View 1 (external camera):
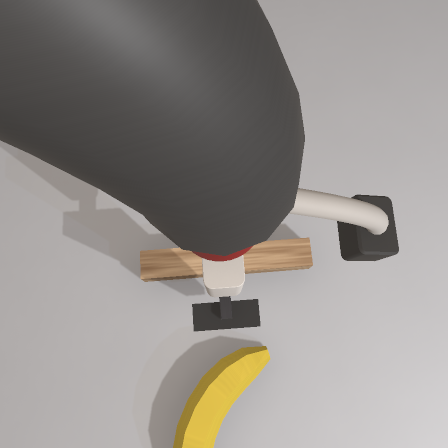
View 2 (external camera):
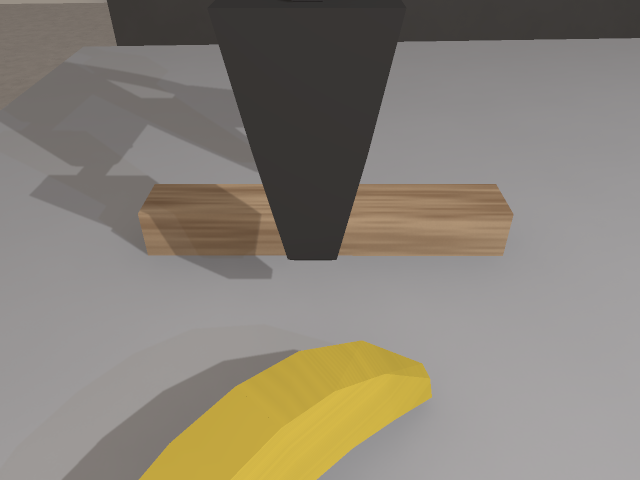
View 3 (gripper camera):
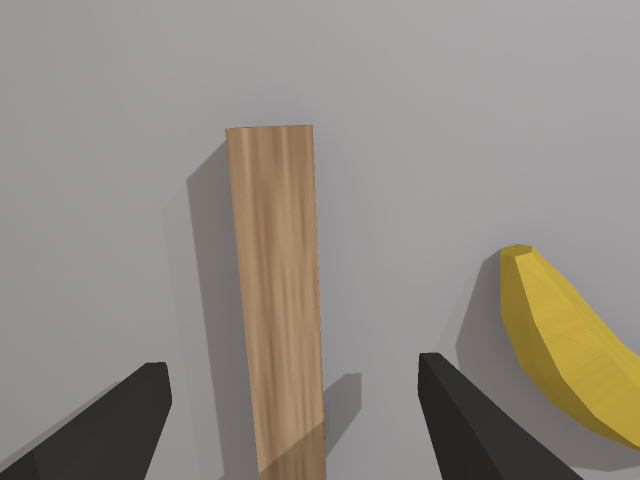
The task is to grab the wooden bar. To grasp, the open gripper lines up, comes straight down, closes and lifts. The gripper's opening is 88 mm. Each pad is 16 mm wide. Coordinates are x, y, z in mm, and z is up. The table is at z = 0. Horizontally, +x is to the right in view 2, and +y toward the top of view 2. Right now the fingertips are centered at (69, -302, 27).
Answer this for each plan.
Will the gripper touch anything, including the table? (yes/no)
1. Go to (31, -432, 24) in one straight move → yes
